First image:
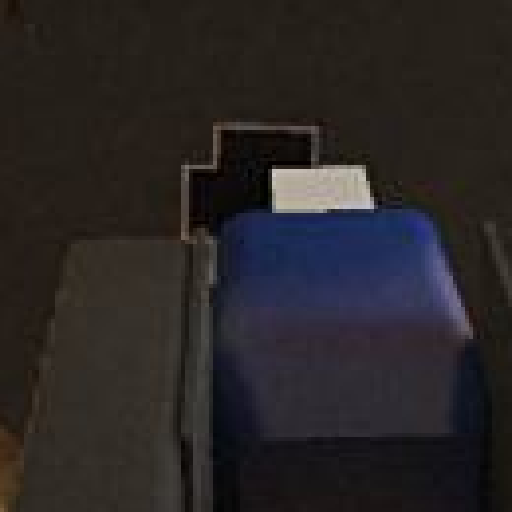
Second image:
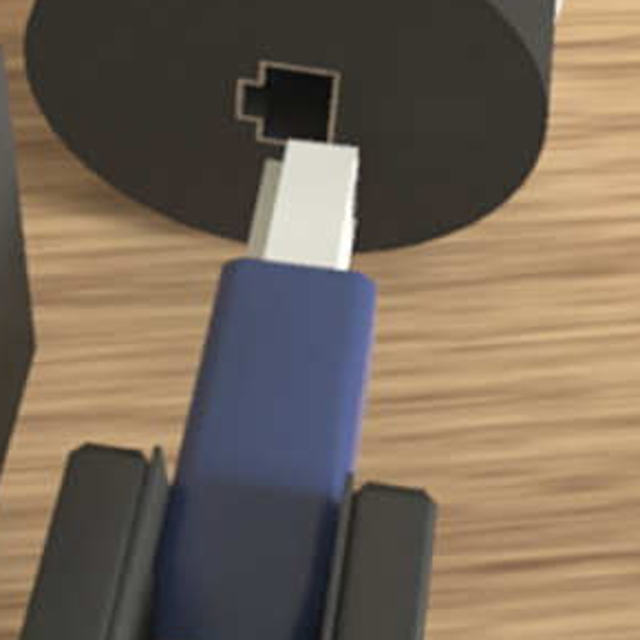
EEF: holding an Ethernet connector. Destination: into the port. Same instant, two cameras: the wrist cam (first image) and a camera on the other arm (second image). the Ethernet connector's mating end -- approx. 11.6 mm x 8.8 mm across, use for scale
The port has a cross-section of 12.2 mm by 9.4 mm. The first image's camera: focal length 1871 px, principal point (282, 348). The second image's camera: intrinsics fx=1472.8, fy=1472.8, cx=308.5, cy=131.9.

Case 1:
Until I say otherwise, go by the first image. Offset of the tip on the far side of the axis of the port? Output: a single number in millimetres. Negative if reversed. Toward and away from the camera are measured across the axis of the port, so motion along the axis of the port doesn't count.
0.3
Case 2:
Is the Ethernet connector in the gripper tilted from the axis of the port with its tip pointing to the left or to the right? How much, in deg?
0°
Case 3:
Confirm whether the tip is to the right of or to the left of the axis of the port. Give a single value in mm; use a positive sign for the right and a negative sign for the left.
4.0
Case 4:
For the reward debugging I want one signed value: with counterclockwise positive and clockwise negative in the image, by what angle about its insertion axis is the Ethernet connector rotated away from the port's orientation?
3°
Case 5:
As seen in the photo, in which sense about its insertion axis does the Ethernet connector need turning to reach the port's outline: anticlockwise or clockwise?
clockwise
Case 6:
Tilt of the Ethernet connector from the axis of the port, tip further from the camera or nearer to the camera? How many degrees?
further, 3°
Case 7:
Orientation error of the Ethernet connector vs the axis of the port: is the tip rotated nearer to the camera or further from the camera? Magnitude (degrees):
further, 3°
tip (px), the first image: (318, 245)
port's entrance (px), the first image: (262, 206)
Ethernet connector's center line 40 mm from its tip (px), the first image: (348, 464)
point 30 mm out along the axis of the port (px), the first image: (267, 362)
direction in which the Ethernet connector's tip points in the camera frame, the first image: [-0.02, -0.34, 0.94]
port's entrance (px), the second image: (296, 107)
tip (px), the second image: (322, 180)
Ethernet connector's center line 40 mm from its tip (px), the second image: (252, 558)
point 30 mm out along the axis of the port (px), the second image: (244, 363)
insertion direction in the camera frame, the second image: [0.15, -0.78, 0.61]
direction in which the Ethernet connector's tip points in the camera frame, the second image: [0.15, -0.74, 0.65]
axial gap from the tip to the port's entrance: 8.7 mm
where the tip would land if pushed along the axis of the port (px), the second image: (335, 112)
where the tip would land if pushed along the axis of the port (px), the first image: (314, 206)
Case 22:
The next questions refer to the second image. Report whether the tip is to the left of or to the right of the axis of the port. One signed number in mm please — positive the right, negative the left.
4.0
